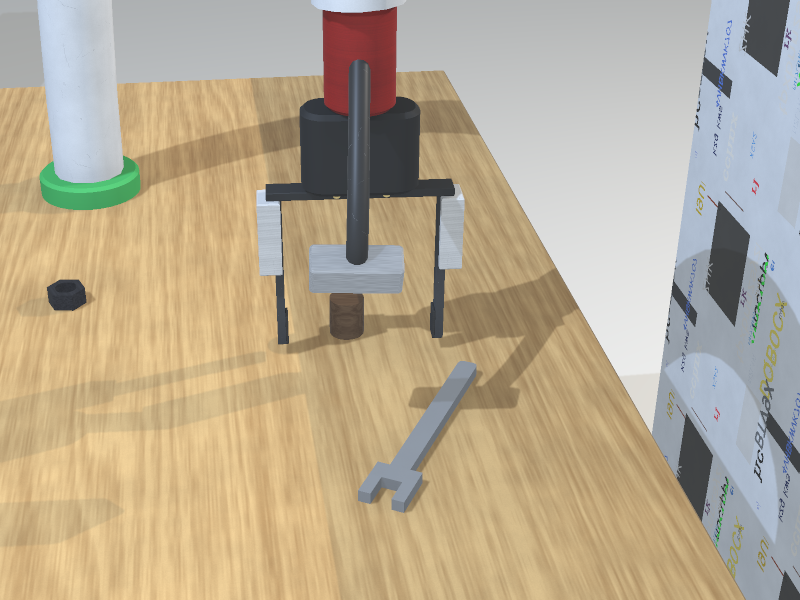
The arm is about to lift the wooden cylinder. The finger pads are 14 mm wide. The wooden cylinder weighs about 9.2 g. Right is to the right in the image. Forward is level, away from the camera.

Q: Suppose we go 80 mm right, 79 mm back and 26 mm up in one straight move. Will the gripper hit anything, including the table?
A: No
